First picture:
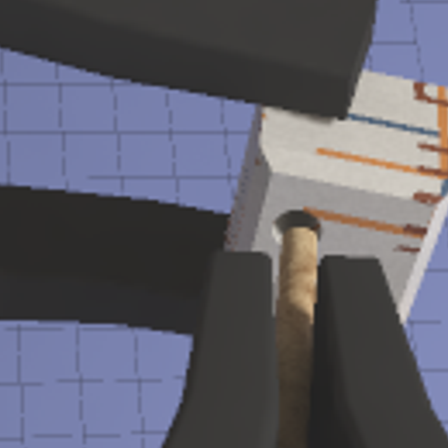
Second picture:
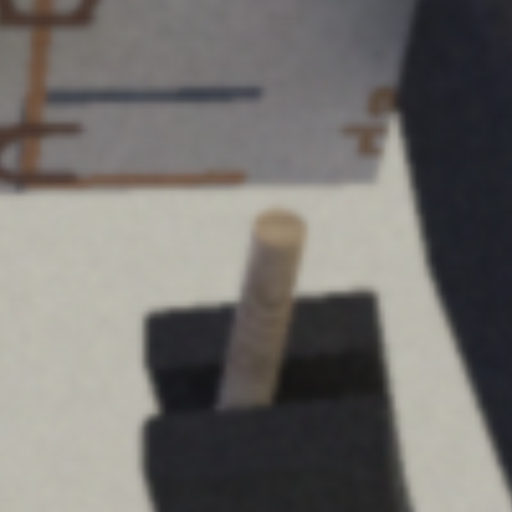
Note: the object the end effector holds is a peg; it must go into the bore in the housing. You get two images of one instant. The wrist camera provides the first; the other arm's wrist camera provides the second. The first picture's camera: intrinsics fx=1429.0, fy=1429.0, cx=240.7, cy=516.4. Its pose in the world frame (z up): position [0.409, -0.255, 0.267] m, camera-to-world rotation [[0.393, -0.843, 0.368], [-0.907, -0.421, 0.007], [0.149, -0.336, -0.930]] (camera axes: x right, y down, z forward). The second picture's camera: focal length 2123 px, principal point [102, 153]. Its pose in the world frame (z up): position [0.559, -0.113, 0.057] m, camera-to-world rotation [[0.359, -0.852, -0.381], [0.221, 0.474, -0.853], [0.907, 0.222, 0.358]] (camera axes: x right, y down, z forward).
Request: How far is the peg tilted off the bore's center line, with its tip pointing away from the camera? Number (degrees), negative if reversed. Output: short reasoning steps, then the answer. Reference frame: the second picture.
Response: Tip at [280, 227]
20 mm back along its center line: [246, 394]
If it were straight, that would be at [246, 394]
The difference has a component of 0.0 px away from the camera
At about 9.16 px/mm, that's 0.0 / 9.16 = 0.0 mm
Its tail end leans asin(0.0 / 20) = 0° that way
Final answer: 0
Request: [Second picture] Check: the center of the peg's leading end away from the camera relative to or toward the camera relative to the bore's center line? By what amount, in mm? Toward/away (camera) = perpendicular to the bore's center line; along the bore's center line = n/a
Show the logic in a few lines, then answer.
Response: The second picture: tip at [280, 227], bore at [226, 143]
The first picture: tip at [299, 241], bore at [297, 230]
Let g be the gap along the axis, d the offset away from the second picture's camera, and s the offset to the right in the second picture
s ≈ 5.1 mm
In the second picture it looks 5.7 mm out along the axis: 0.73 g - 0.68 d + 0.02 s = 5.7
In the first picture it looks 0.3 mm across the axis (right is positive): 0.99 d - 0.13 s = 0.3
Solving: g = 8.6 mm, d = 1.0 mm
Final answer: away, 1.0 mm
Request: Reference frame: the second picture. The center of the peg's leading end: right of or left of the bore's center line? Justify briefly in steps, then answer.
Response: Tip at [280, 227], bore at [226, 143]
Gap along the axis ≈ 8.6 mm
Pushed straight in, it lands at [297, 147]
Its miss has a component of 69.8 px right
Scale that way ≈ 13.56 px/mm
Offset = 69.8 / 13.56 = 5.1 mm
Final answer: right
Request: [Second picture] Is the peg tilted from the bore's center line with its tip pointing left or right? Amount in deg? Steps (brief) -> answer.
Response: Tip at [280, 227]
20 mm back along its center line: [246, 394]
If it were straight, that would be at [246, 394]
The difference has a component of 0.0 px left
At about 12.05 px/mm, that's 0.0 / 12.05 = 0.0 mm
Its tail end leans asin(0.0 / 20) = 0° that way
Final answer: 0°
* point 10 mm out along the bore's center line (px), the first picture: [293, 285]
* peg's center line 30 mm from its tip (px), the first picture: [287, 435]
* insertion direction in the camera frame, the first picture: [0.07, -0.76, 0.64]
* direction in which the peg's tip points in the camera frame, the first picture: [0.07, -0.76, 0.64]
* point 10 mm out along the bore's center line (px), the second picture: [210, 237]
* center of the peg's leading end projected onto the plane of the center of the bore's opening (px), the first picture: [302, 194]
